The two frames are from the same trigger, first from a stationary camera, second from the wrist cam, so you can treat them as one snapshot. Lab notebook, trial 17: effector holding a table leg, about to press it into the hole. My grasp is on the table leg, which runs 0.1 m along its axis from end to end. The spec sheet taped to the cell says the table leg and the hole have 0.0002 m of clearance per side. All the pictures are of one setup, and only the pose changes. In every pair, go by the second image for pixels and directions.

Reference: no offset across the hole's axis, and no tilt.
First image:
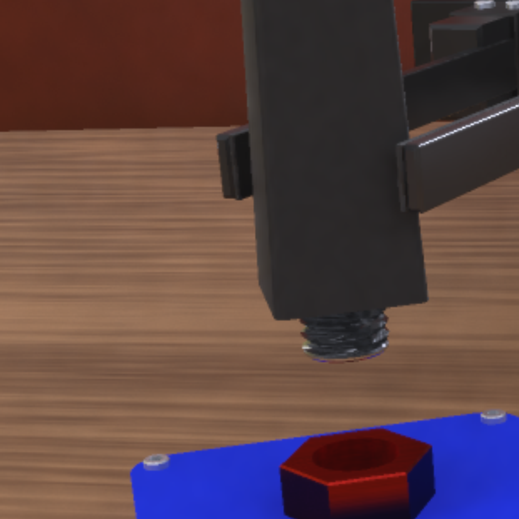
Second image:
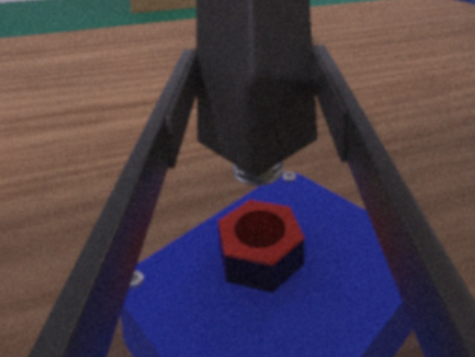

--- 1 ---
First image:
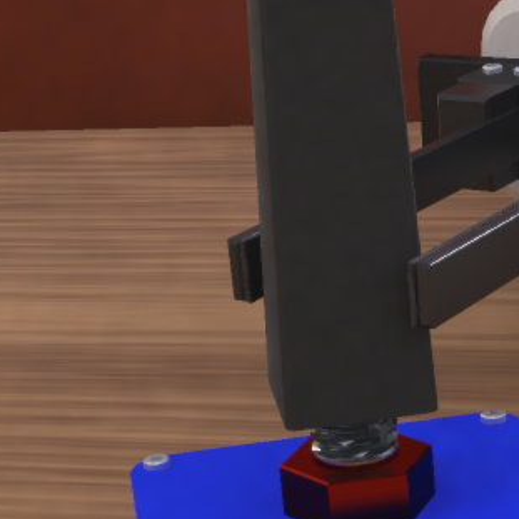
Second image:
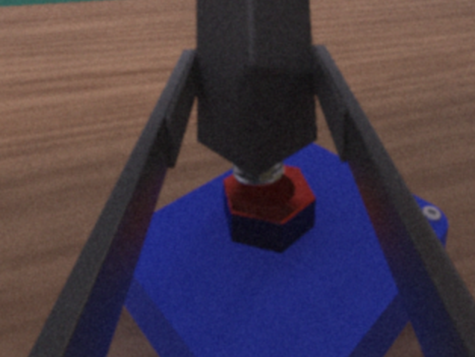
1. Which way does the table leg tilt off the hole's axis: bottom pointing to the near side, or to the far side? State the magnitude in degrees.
2° to the near side

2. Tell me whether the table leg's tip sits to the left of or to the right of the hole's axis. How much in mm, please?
3.0 mm left
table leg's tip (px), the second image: (258, 171)
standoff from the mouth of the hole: 2.8 mm

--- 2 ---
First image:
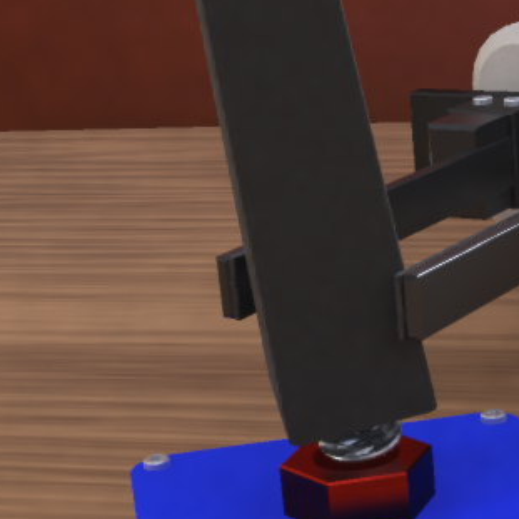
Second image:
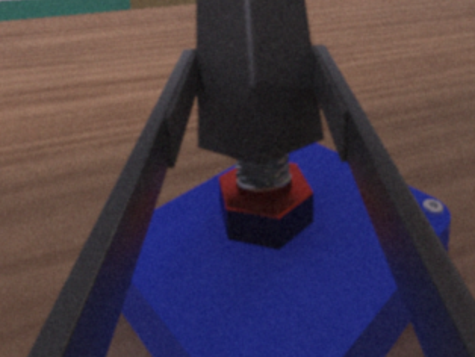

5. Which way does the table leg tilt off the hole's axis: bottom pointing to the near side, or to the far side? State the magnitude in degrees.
14° to the near side

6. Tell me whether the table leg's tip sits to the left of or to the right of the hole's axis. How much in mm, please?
0.2 mm left
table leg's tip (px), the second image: (263, 180)
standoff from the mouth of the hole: 2.2 mm
